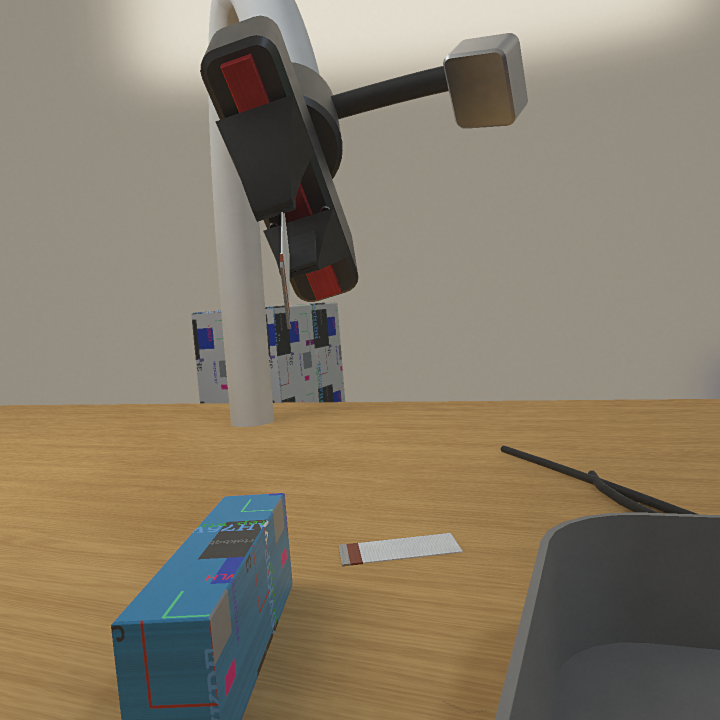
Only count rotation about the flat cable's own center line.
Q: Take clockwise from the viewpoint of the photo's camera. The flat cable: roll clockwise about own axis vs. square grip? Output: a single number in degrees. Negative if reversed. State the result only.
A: 15
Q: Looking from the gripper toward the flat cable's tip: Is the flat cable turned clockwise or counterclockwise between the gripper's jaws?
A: counterclockwise
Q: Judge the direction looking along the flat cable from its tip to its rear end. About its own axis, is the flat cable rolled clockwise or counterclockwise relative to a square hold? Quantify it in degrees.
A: clockwise, 15°
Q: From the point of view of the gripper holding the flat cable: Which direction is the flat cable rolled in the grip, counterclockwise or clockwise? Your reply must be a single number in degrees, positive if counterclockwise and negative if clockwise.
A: 15
